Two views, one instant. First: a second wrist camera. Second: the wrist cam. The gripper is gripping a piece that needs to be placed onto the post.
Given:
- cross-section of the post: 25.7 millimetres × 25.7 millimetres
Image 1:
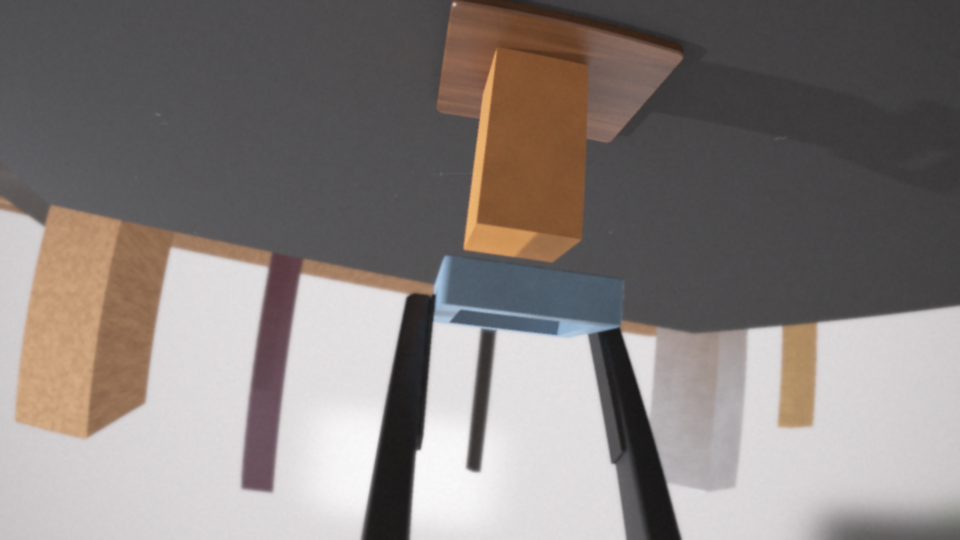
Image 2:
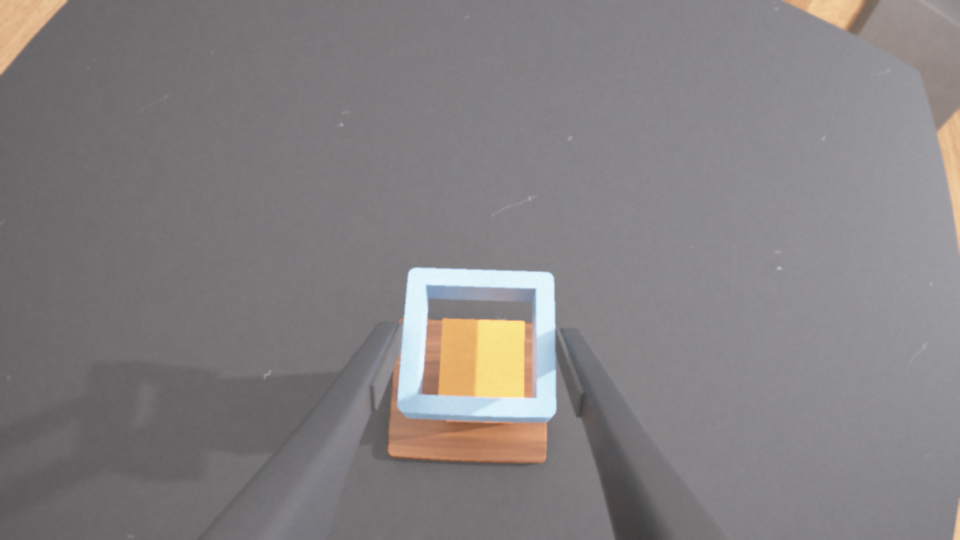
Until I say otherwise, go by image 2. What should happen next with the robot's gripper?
It's lined up and straight, so guide it straight on.
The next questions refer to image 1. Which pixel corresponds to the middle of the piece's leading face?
(519, 282)
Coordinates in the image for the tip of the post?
(518, 244)
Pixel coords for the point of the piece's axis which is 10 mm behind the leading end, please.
(515, 321)
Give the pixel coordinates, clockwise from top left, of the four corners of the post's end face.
(476, 223), (581, 239), (552, 262), (463, 249)
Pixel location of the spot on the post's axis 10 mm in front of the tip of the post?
(514, 282)
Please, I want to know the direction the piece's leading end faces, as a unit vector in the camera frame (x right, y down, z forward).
[0.11, -0.97, 0.21]
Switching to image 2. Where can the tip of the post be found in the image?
(482, 359)
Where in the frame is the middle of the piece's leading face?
(478, 350)
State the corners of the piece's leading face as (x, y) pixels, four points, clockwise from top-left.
(413, 282), (548, 287), (550, 422), (402, 417)
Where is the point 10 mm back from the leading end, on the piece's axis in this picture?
(478, 340)
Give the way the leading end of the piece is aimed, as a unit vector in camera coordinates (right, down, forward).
[-0.01, 0.42, 0.91]
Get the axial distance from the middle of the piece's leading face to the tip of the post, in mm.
9.9 mm
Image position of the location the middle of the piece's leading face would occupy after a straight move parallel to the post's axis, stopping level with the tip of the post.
(478, 359)
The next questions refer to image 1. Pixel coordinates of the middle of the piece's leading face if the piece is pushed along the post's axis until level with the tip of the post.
(523, 245)
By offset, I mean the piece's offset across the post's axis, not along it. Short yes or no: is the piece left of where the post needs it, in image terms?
No
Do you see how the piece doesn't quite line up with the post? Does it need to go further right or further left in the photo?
It needs to go further left.
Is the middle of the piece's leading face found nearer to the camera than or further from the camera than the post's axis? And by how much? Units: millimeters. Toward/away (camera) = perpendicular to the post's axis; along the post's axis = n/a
Further, 0.3 mm
